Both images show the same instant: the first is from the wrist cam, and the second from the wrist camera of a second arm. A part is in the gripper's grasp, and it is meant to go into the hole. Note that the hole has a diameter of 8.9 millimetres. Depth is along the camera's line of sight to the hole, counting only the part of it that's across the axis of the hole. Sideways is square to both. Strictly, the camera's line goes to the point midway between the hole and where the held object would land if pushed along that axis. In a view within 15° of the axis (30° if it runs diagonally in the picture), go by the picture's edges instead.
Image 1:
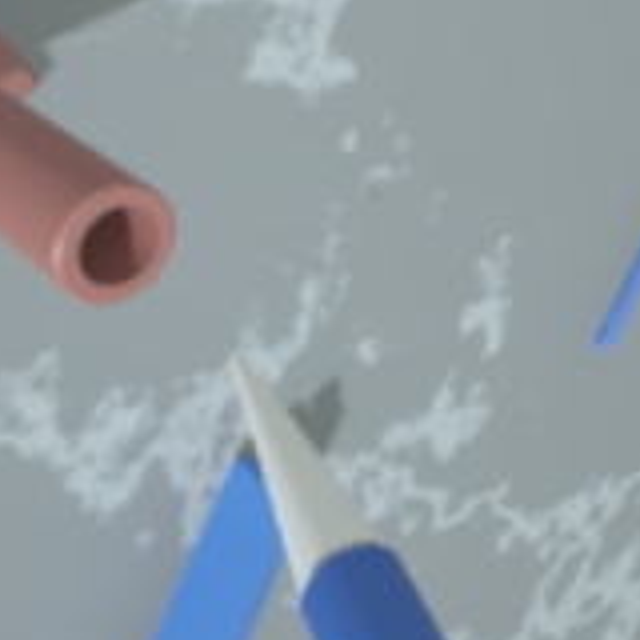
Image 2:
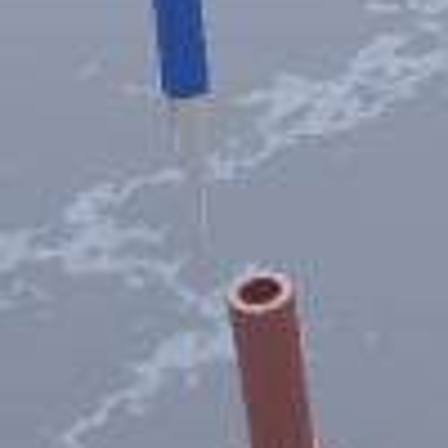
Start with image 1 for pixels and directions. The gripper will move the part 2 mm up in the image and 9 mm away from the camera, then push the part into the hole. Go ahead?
Not yet. That move goes the wrong way. Tilt the part's tail end 16 degrees up in the image and 8 degrees away from the camera, pivoting on its leading end. Move the part 2 mm up in the image and 9 mm towards the camera. Then slide it straight in.

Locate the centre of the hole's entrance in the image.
(119, 246)

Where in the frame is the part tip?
(240, 363)

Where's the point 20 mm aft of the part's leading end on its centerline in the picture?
(307, 497)

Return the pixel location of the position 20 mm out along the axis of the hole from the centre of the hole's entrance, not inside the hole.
(231, 328)

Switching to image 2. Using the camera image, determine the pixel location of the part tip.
(202, 243)

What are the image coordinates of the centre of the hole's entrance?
(259, 291)

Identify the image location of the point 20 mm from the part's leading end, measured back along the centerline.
(192, 143)

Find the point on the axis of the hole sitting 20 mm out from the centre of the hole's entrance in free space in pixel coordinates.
(248, 209)

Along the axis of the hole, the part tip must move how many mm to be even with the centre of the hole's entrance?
14 mm

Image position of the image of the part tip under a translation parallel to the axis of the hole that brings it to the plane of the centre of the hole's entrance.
(212, 302)

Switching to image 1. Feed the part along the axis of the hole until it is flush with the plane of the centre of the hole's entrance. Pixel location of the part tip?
(163, 304)

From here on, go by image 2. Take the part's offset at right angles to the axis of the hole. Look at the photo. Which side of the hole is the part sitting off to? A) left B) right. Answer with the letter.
A

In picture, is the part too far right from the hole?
No
